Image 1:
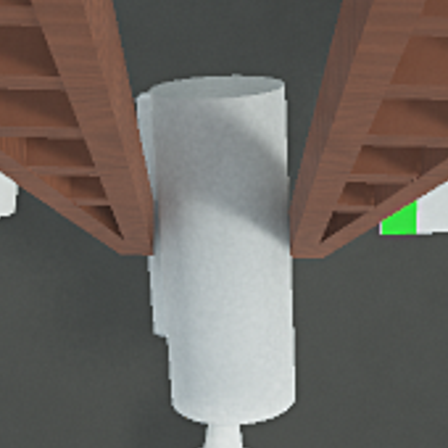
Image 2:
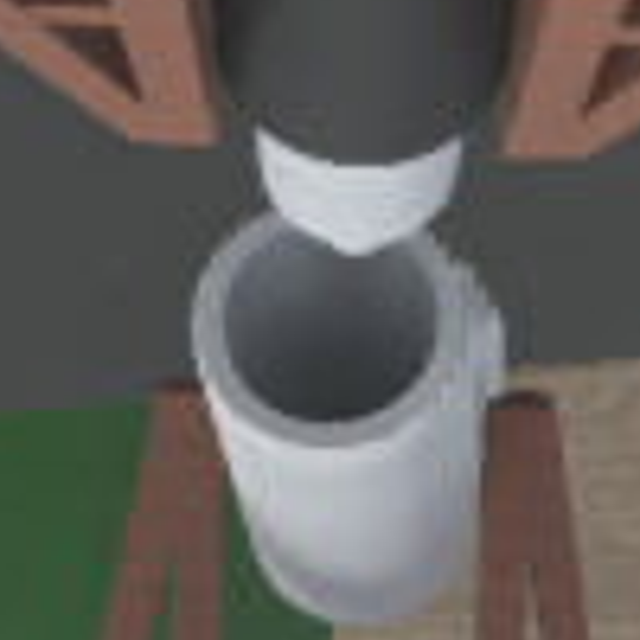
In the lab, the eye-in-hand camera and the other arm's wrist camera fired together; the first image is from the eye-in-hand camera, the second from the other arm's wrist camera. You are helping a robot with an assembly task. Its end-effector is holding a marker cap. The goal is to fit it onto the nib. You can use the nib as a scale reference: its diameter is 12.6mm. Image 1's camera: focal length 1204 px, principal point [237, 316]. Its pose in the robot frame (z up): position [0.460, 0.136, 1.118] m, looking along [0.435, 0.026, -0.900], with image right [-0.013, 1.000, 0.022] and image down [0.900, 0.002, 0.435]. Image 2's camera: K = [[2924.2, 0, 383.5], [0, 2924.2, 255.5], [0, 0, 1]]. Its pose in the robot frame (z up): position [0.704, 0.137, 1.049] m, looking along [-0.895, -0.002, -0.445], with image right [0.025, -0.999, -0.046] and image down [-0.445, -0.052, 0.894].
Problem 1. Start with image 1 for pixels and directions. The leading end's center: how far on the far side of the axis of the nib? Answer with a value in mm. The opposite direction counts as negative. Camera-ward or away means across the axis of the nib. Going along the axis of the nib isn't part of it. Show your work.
Image 1: leading end at [233, 399], nib at [223, 408]
Image 2: leading end at [330, 320], nib at [356, 226]
Let g be the gap along the axis, d the offset away from image 1's camera, and s the offset to the right in image 1
s ≈ 1.4 mm
In image 1 it looks 1.2 mm out along the axis: 0.88 g + 0.48 d = 1.2
In image 2 it looks 5.8 mm out along the axis: 0.43 g - 0.9 d = 5.8
Solving: g = 3.9 mm, d = -4.6 mm
Answer: -4.6
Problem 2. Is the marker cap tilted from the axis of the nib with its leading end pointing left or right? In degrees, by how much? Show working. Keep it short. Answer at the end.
Leading end at [233, 399]
30 mm back along its center line: [222, 186]
If it were straight, that would be at [236, 191]
The difference has a component of 14.2 px left
At about 7.8 px/mm, that's 14.2 / 7.8 = 1.8 mm
Its tail end leans asin(1.8 / 30) = 3° that way, so its leading end points right
Answer: Right, 3 degrees
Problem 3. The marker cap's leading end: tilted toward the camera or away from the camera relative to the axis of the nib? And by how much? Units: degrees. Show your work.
Leading end at [233, 399]
30 mm back along its center line: [222, 186]
If it were straight, that would be at [236, 191]
The difference has a component of 4.9 px away from the camera
At about 2.43 px/mm, that's 4.9 / 2.43 = 2.0 mm
Its tail end leans asin(2.0 / 30) = 4° that way, so its leading end points toward the camera
Answer: Toward, 4 degrees
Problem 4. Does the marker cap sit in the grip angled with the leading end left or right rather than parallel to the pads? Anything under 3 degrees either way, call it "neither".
Right
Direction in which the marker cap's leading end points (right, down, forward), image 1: [0.05, 0.94, 0.35]
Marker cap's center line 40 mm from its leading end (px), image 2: [360, 502]
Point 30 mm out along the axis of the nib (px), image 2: [349, 409]
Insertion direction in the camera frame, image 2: [0.02, -0.42, -0.91]
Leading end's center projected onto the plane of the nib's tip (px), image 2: [331, 294]
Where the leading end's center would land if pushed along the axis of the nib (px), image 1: [233, 424]
